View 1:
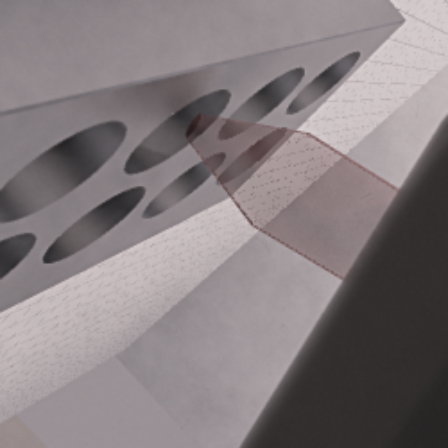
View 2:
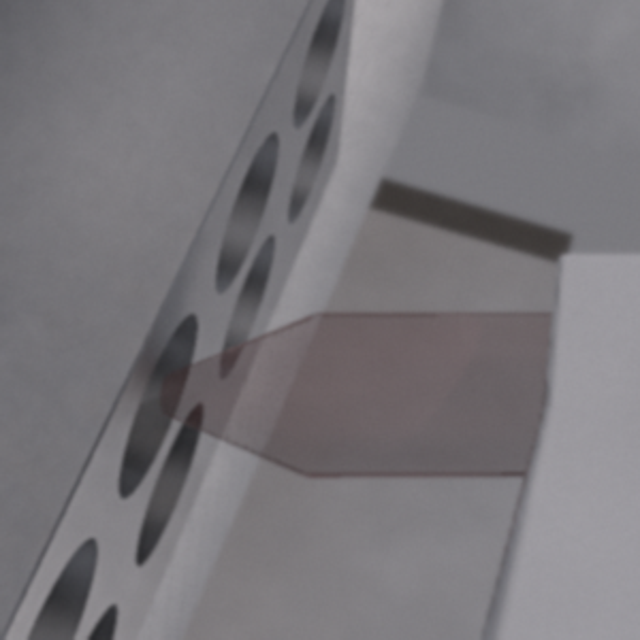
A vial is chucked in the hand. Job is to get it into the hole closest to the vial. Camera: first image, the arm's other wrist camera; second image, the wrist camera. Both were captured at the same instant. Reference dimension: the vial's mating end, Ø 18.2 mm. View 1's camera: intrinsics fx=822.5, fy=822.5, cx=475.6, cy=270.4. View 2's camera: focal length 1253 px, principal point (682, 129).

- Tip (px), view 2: (167, 394)
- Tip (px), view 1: (193, 125)
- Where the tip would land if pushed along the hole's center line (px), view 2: (160, 392)

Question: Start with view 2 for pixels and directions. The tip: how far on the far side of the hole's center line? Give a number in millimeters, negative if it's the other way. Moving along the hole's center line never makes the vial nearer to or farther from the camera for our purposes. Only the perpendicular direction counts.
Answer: -2.4

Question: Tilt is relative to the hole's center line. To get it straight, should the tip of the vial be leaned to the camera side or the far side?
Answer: Lean it 11° to the camera side.

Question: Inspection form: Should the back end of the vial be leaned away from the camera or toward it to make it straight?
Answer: The back end should be leaned 11° away from the camera.
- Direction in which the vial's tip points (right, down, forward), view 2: [-1.00, 0.00, -0.02]
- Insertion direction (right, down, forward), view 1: [-0.64, -0.76, -0.10]
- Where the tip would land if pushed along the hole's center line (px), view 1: (189, 121)
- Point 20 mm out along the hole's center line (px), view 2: (333, 451)

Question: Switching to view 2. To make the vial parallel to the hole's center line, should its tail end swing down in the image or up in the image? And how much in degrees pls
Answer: 15° down

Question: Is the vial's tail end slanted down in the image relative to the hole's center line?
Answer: No
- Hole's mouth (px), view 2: (160, 404)

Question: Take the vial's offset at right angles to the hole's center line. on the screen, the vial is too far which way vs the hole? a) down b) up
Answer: b
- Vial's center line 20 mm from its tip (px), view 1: (300, 191)
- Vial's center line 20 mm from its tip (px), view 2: (347, 394)
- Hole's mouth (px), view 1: (178, 132)
